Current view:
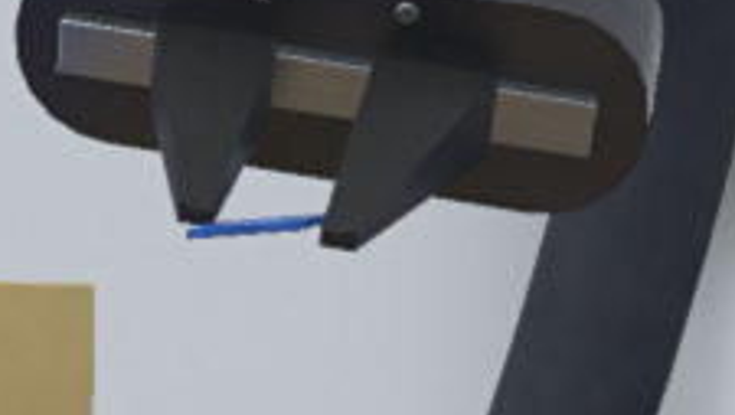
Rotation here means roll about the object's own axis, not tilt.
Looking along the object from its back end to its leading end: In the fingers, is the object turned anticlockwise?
No
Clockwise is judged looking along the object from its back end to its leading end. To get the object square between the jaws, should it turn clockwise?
No
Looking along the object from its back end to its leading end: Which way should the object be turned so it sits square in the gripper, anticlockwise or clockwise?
Anticlockwise
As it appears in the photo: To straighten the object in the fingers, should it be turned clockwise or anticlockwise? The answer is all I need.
Clockwise
